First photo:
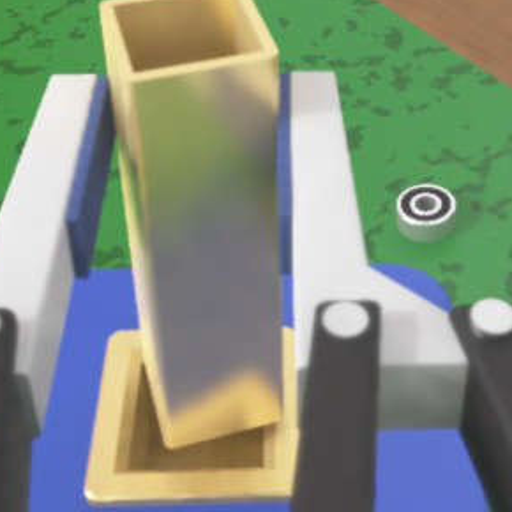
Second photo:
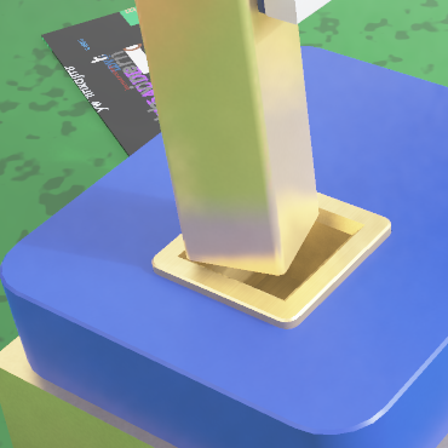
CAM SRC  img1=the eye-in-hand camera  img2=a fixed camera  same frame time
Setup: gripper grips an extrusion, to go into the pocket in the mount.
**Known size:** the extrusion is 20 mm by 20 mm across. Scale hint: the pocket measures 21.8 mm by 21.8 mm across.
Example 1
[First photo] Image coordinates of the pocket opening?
[198, 405]

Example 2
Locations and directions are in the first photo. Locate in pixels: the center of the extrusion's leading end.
[212, 386]

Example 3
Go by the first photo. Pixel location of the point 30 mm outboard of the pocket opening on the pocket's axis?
[187, 278]

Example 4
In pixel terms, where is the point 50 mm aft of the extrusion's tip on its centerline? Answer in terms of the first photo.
[195, 156]

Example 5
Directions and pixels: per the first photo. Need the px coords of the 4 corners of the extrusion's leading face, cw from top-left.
[143, 355], [254, 329], [286, 418], [165, 450]

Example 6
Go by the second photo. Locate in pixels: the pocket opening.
[271, 240]

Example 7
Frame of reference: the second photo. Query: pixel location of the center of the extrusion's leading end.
[253, 234]

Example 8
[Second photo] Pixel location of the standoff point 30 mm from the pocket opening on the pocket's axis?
[252, 107]

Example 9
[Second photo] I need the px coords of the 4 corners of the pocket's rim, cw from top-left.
[191, 254], [261, 193], [351, 227], [282, 292]

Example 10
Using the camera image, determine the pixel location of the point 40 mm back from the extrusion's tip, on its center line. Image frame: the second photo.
[224, 49]

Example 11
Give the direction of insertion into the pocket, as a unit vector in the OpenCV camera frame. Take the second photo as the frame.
[0.08, 0.73, 0.68]

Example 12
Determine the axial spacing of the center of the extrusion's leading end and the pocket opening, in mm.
2.1 mm

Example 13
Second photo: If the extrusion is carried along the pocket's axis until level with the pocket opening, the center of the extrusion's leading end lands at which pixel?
[254, 243]

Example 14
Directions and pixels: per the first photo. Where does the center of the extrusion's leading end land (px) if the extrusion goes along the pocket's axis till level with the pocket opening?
[213, 394]

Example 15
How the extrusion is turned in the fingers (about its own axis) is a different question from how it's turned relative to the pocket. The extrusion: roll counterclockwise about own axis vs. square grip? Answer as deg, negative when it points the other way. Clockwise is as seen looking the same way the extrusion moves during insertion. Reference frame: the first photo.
+16

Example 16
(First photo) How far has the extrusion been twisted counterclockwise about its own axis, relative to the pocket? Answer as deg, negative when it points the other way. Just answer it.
+16

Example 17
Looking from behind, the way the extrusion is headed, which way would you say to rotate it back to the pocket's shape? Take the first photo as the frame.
Clockwise.

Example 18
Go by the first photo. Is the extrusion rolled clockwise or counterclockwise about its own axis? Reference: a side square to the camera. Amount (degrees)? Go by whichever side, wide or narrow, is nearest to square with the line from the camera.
Counterclockwise, 10°

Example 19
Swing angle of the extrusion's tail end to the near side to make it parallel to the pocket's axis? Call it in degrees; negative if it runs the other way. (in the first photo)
0

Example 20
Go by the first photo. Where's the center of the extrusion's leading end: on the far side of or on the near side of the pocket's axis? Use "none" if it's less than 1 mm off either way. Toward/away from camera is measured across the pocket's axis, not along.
Far side

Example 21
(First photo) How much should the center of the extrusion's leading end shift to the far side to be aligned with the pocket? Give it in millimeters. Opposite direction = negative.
-1.9

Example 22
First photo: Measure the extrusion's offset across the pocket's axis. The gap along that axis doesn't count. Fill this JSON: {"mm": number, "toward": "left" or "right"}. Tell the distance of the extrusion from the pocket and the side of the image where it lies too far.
{"mm": 2.6, "toward": "right"}

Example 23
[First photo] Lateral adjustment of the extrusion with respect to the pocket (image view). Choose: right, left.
Left
